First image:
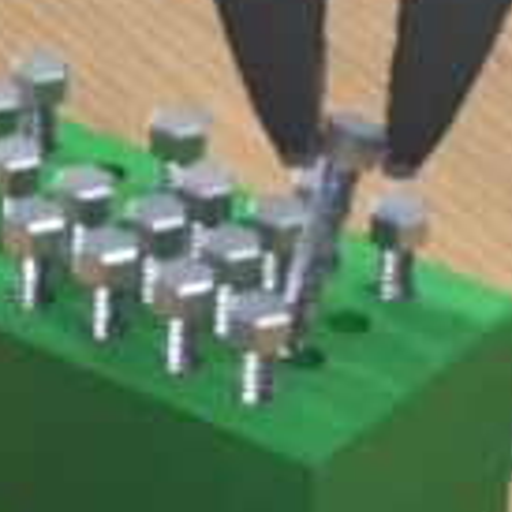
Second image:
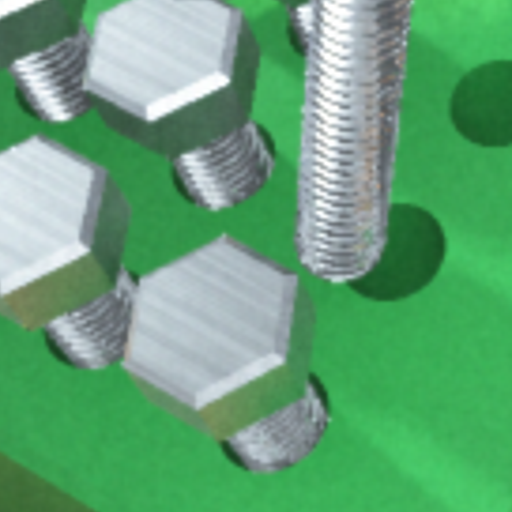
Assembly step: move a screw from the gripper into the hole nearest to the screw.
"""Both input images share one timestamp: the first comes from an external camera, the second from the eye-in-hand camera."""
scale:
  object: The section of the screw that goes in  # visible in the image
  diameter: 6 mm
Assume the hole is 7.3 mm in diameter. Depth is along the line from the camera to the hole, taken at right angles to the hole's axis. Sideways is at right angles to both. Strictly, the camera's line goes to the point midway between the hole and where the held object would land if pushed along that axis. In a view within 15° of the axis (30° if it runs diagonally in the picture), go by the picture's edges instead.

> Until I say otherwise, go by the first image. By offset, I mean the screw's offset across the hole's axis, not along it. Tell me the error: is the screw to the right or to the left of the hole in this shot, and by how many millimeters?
To the left, 3 millimeters

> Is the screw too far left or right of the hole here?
left

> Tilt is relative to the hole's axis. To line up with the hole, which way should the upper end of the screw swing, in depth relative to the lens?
Toward the lens

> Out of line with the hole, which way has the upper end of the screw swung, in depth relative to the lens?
Away from the lens

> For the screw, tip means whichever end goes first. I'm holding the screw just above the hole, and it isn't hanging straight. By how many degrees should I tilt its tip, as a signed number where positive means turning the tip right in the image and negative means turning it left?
14°

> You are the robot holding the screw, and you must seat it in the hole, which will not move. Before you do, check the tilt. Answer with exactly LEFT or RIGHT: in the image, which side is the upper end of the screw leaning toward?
RIGHT
